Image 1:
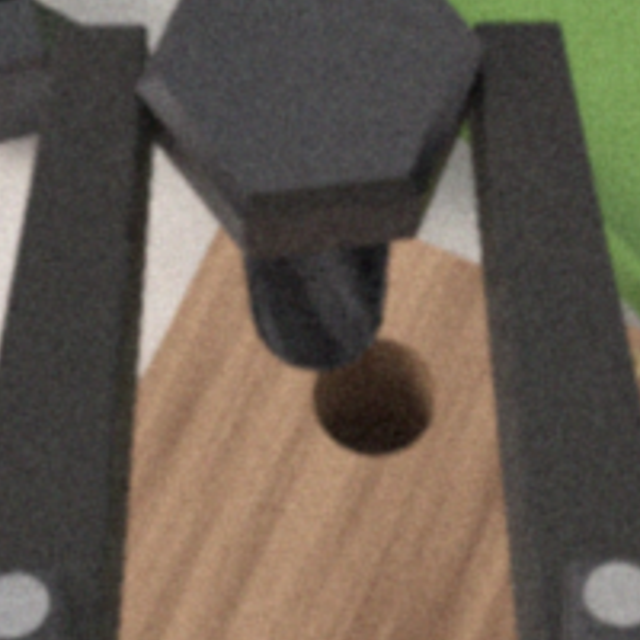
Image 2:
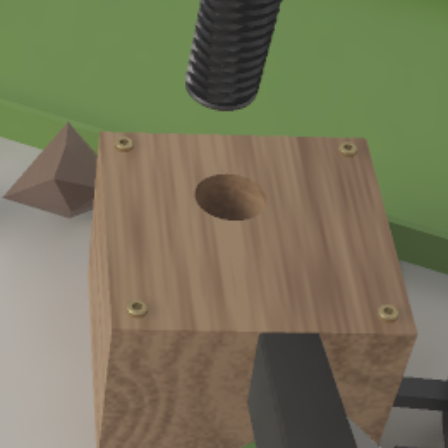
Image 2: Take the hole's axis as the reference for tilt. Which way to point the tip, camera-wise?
Toward the camera.
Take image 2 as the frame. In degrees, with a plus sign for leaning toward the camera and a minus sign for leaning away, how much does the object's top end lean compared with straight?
+4°
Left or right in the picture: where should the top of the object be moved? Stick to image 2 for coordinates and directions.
Left
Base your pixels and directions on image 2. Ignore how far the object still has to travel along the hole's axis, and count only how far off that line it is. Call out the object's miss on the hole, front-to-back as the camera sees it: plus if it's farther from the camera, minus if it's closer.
-4 mm
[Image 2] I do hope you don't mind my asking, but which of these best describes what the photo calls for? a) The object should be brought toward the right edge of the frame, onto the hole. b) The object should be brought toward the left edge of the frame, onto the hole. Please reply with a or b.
a
